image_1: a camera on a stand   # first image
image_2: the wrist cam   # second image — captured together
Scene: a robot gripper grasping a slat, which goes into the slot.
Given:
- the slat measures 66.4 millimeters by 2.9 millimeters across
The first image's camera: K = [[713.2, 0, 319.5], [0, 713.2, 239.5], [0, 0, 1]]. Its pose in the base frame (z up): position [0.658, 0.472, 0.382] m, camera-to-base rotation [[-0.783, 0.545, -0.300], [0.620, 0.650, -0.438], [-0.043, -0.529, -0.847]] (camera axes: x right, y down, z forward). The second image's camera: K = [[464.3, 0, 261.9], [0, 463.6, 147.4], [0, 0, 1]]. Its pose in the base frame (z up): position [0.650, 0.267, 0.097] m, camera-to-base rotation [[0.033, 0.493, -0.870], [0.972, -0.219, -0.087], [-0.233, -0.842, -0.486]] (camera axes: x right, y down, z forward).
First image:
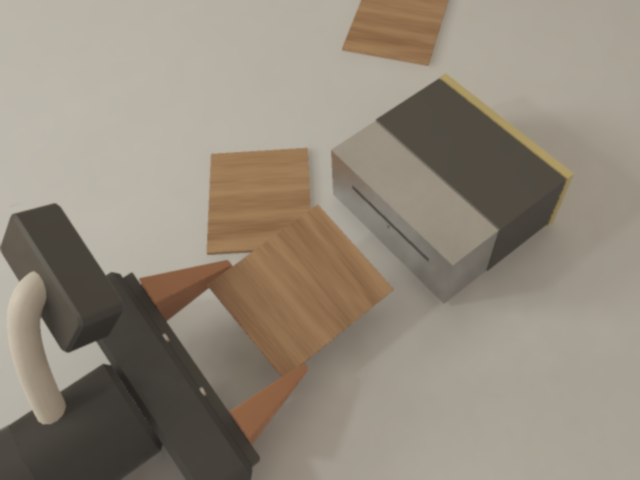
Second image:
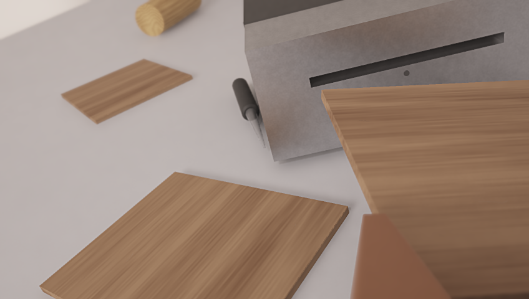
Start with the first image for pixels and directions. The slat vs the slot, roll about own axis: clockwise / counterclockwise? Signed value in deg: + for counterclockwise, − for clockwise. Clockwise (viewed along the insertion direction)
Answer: -12
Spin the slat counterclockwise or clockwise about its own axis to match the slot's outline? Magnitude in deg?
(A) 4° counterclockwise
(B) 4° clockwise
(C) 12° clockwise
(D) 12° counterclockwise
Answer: D
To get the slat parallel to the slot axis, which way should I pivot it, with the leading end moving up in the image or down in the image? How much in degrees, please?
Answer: 2° down
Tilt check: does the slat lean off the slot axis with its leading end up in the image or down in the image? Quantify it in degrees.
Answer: 2° up
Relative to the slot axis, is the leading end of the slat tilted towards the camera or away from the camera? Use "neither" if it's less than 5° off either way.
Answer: neither
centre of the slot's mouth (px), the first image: [388, 222]
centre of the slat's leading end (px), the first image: [355, 246]
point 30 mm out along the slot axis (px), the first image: [349, 250]
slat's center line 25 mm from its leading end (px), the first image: [321, 272]
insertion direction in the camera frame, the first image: [0.78, -0.54, 0.30]
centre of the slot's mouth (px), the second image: [405, 60]
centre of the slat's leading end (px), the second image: [431, 88]
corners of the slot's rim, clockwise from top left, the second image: [309, 77], [504, 31], [504, 42], [311, 87]
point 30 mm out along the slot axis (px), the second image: [436, 94]
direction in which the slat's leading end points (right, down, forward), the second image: [-0.07, -0.49, 0.87]
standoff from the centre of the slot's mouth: 25.9 mm
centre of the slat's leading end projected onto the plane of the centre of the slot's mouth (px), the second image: [405, 60]
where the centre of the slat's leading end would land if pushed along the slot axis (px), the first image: [389, 222]
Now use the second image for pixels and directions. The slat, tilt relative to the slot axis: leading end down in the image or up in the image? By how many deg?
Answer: 0°
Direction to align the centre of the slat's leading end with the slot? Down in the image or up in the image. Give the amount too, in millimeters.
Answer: 0.1 mm down
